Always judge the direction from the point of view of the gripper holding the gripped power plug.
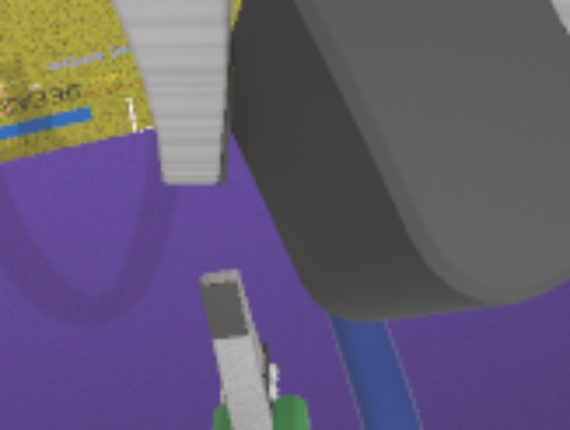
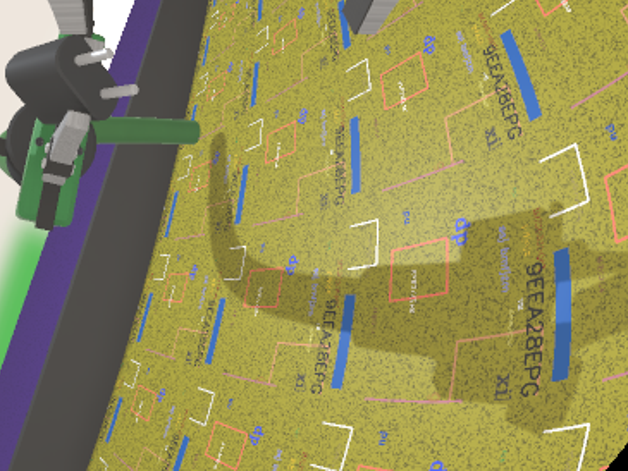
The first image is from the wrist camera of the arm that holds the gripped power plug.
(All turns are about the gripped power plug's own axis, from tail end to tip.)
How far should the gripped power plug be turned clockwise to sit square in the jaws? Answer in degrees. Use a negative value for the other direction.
+23
